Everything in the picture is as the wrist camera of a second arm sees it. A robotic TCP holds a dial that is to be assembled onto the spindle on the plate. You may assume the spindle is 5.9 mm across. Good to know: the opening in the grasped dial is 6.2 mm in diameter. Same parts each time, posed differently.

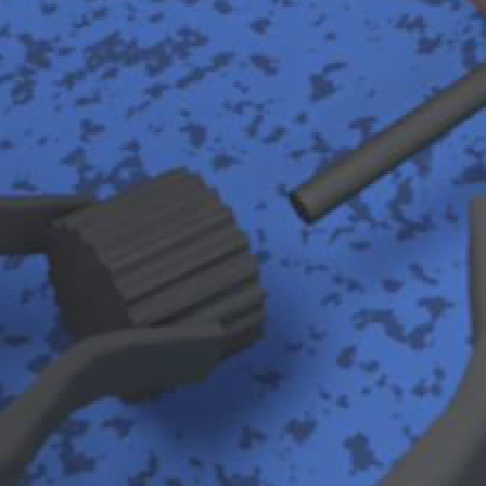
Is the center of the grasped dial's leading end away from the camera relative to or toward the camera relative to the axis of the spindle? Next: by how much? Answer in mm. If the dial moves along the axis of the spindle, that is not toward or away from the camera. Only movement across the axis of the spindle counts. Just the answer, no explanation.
Away, 4.4 mm

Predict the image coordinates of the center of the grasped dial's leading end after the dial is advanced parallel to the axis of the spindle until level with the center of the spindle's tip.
(287, 206)

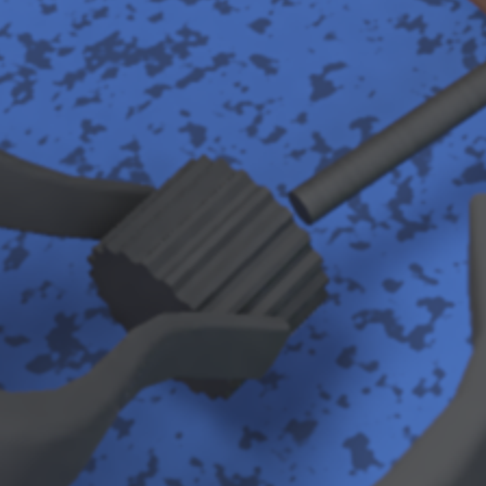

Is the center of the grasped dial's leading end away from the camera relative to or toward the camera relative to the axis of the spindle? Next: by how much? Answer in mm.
Toward, 1.0 mm

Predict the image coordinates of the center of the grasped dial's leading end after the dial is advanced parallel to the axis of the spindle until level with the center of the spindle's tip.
(298, 202)
